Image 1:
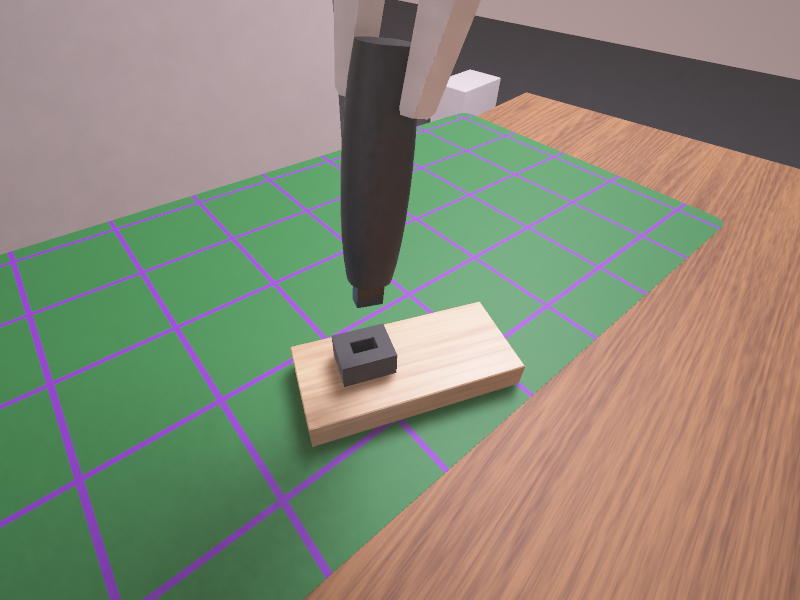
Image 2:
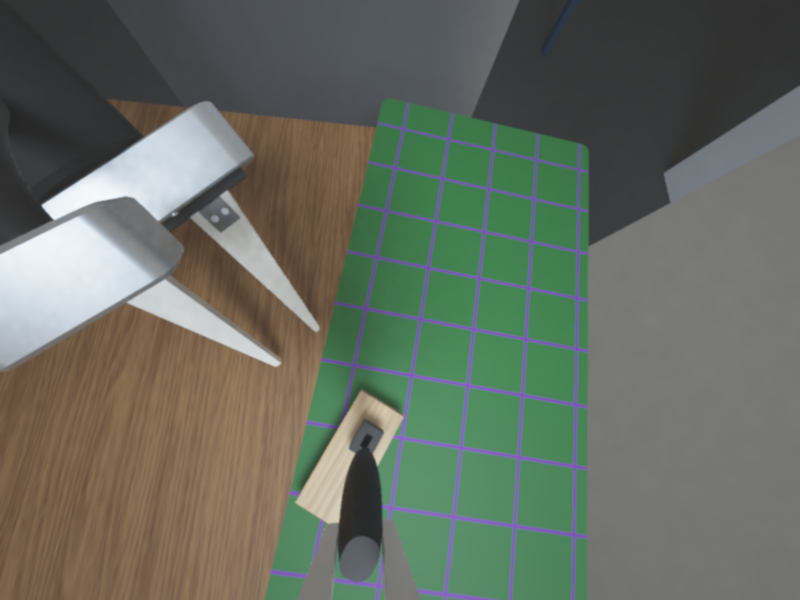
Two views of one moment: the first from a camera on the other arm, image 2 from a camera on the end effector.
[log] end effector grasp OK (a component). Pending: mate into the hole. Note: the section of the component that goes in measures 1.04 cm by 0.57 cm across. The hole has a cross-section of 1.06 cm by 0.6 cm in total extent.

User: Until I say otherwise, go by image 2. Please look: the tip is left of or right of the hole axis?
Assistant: Left

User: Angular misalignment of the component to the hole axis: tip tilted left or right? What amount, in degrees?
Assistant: 1 degree left

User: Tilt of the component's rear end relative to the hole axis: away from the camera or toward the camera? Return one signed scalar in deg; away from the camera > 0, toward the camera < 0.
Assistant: +7

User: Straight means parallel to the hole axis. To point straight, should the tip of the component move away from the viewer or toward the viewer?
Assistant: away

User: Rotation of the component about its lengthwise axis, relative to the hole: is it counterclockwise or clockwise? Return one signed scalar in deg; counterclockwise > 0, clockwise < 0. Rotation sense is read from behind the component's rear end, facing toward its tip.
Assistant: +2

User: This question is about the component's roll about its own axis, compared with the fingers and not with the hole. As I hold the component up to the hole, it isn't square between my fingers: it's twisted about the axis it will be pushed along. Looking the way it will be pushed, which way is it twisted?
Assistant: Clockwise

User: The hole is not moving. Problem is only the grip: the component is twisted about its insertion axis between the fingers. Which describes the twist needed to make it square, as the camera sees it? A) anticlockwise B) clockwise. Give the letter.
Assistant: A

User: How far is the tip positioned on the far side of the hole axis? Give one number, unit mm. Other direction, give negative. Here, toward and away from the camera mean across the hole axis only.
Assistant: +1.0
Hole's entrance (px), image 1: (363, 345)
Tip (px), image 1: (367, 301)
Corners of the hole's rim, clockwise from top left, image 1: (349, 343), (373, 337), (377, 347), (353, 353)
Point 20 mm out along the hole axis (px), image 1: (362, 312)
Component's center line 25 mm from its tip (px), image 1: (371, 245)
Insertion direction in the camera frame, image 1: [-0.03, 0.72, 0.69]
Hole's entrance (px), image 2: (366, 441)
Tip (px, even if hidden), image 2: (362, 453)
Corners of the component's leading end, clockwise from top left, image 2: (362, 445), (369, 448), (362, 462), (356, 458)
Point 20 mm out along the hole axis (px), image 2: (366, 449)
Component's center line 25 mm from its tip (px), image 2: (362, 473)
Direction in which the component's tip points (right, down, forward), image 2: [-0.11, 0.09, 0.99]
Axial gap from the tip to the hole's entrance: 26.7 mm
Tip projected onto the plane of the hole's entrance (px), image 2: (363, 442)
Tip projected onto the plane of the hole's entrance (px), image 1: (368, 346)

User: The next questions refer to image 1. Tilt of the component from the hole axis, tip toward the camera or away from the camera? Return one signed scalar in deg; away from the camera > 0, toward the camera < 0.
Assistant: -6

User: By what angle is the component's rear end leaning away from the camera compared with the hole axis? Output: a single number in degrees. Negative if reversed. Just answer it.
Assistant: +6
